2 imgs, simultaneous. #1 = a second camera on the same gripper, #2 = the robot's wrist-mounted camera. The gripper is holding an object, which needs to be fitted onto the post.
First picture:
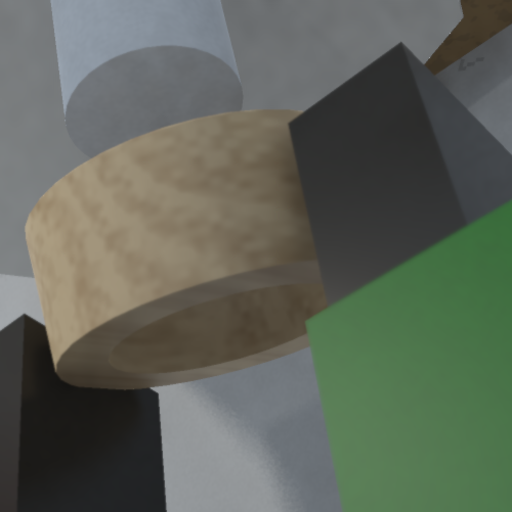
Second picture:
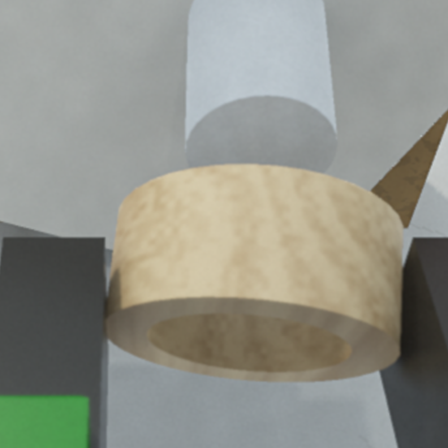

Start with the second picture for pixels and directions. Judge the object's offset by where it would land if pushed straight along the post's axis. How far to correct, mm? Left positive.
-0.9 mm
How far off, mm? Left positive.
0.9 mm
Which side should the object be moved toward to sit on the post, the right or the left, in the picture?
right
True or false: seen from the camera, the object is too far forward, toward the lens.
False
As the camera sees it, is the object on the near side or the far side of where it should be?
the far side
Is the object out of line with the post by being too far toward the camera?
No
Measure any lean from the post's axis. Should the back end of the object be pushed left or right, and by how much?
Right, 6.1°
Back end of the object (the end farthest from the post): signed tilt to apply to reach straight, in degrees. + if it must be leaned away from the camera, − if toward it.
-13.6°
